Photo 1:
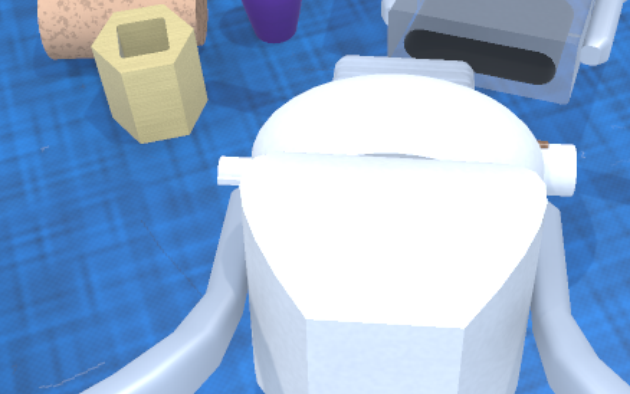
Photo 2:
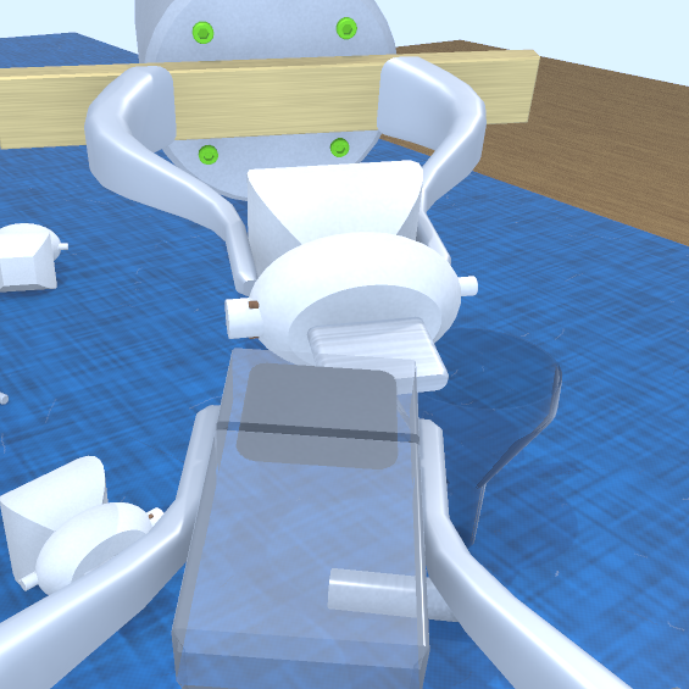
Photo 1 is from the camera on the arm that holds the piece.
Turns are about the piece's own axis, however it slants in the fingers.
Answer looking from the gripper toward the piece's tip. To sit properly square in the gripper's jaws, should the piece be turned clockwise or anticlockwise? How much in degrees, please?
0°
